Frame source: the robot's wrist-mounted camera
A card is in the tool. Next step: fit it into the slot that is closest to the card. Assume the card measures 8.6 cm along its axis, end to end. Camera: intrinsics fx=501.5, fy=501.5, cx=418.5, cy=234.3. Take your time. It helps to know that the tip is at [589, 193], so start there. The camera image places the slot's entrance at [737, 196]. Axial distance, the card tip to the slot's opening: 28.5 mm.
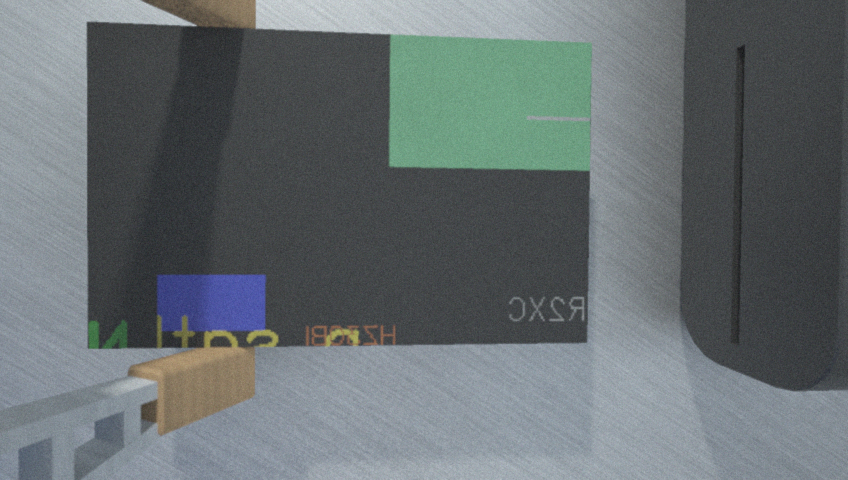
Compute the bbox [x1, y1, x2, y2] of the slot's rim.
[730, 45, 745, 344]

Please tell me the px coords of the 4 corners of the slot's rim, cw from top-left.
[736, 49], [745, 45], [739, 344], [730, 341]

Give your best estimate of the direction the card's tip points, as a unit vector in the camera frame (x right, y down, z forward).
[1.00, 0.01, 0.09]

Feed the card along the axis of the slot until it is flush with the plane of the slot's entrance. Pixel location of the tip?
[737, 196]

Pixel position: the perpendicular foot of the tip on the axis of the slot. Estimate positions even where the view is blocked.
[589, 193]

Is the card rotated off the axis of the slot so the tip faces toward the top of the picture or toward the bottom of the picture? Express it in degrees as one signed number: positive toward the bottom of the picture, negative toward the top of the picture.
0.0

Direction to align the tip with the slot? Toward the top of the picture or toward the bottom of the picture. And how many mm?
0.0 mm
